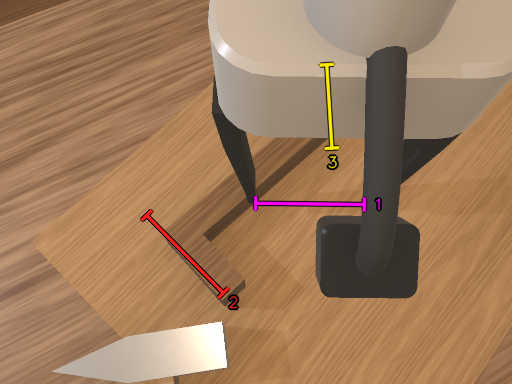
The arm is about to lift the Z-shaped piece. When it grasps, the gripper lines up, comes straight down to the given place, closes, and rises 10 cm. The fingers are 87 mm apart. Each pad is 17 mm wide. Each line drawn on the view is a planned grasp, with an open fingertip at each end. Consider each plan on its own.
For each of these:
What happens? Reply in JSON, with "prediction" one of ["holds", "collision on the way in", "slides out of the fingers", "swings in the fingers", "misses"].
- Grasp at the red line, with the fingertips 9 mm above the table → {"prediction": "collision on the way in"}
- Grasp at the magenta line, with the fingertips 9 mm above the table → {"prediction": "collision on the way in"}
